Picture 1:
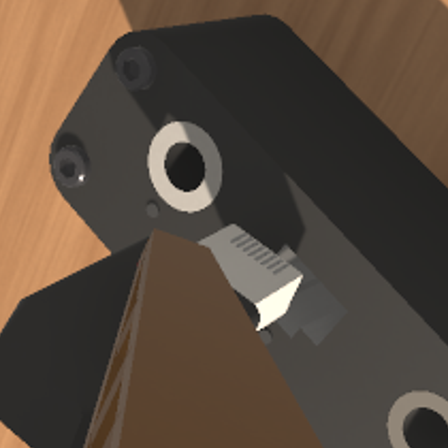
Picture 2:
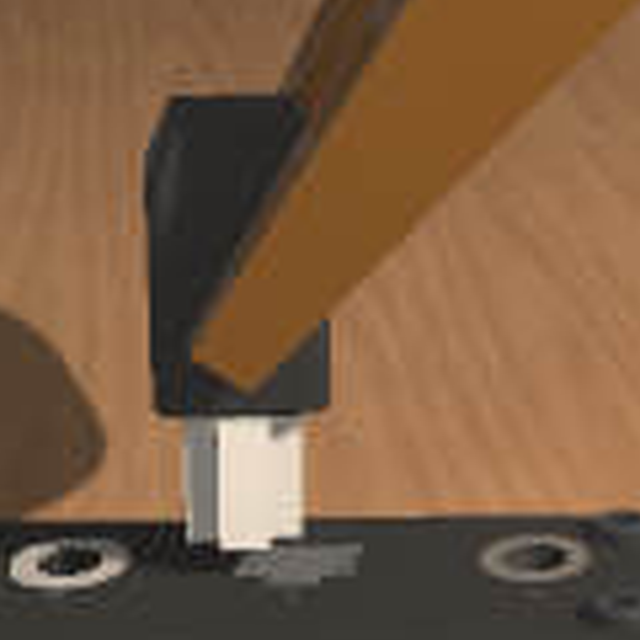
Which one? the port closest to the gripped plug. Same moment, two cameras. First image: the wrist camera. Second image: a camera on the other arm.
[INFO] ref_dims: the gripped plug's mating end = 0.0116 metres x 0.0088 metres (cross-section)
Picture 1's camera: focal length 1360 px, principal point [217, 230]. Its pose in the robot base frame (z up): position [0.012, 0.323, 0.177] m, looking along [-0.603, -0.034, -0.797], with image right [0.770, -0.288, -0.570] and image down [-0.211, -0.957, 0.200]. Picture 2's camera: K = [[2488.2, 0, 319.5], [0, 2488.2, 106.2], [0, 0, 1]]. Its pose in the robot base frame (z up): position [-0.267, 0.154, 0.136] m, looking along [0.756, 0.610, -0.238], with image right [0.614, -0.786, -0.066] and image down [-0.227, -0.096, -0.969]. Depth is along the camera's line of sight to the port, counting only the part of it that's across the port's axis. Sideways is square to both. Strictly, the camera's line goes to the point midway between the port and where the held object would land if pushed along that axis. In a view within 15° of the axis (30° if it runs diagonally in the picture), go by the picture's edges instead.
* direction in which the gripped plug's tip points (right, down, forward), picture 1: [0.56, -0.30, 0.77]
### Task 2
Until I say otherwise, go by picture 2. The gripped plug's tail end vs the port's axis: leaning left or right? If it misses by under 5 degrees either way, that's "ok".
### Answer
ok
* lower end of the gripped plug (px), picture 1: [260, 267]
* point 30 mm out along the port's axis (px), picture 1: [162, 358]
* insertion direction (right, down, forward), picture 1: [0.57, -0.20, 0.80]
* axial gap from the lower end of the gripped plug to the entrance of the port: 0.0037 m
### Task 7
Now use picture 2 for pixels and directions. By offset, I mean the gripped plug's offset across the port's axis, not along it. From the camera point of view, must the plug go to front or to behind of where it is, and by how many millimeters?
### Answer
To front, 1.5 mm
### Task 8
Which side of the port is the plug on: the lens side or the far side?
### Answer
the far side
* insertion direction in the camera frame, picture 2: [0.07, 0.97, 0.24]
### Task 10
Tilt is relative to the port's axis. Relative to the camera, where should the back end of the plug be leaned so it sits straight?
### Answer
Away from the camera
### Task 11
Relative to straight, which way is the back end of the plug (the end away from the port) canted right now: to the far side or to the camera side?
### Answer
Camera side
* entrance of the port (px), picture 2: [299, 560]
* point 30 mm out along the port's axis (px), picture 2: [278, 278]
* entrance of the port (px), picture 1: [301, 295]
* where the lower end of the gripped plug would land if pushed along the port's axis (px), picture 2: [245, 558]
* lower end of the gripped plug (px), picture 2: [243, 525]
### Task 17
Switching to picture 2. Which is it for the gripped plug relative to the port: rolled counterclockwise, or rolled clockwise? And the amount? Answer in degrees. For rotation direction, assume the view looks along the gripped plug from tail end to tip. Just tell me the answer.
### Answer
counterclockwise, 11 degrees
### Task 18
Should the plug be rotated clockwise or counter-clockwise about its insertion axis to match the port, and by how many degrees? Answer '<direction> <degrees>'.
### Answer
clockwise 11
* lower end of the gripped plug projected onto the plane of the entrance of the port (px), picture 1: [275, 261]
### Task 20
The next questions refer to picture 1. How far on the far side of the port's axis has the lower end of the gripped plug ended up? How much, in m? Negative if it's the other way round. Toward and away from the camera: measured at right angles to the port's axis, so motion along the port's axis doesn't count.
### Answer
0.0017
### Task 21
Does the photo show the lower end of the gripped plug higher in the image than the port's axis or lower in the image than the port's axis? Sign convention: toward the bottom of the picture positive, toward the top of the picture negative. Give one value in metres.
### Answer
-0.0054
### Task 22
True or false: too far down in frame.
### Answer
False
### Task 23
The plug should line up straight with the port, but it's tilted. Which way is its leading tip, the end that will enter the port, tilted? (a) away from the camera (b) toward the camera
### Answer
b
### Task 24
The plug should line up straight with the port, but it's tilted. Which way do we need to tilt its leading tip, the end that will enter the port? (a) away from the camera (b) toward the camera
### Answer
a
